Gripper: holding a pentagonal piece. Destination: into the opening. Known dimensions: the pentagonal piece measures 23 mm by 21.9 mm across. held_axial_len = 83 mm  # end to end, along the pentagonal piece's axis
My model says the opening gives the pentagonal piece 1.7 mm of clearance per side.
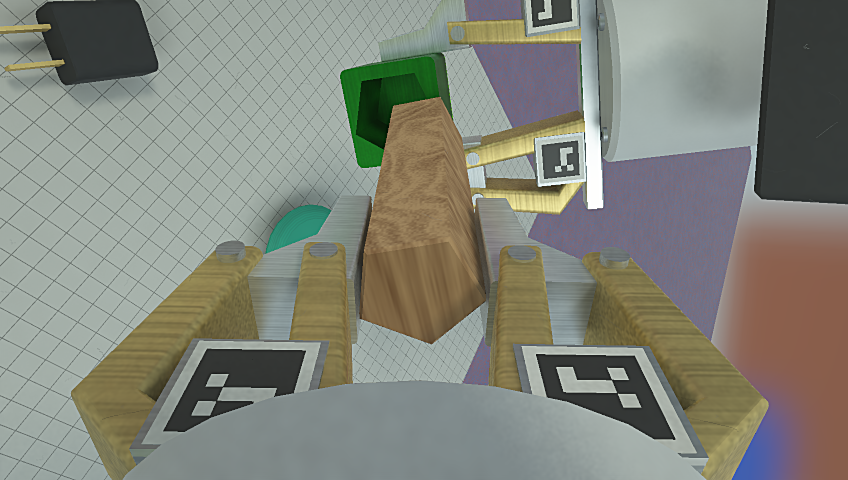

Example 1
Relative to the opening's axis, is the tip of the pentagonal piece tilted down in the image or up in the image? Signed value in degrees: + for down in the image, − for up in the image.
-9
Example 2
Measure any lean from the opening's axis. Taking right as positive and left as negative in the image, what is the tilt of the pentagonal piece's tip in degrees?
-7°
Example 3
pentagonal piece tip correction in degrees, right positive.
7
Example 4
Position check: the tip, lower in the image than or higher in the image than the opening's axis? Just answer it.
lower
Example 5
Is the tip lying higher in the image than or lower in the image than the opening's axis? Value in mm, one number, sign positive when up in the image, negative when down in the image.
-4.5
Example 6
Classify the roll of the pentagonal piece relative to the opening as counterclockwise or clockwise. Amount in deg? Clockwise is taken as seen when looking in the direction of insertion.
counterclockwise, 2°
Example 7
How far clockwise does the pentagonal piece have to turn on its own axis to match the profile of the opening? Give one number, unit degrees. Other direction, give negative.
2
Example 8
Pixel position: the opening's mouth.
(394, 114)
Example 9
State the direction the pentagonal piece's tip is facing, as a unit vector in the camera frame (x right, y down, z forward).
[0.01, -0.51, 0.86]
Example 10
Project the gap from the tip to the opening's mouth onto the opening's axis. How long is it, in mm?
Hard to tell from nearly end-on: probably 0 to 12 mm. A look from the side would help.
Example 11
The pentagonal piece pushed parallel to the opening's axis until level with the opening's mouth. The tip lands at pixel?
(424, 130)
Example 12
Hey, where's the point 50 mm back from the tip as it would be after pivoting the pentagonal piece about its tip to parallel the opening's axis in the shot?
(393, 172)
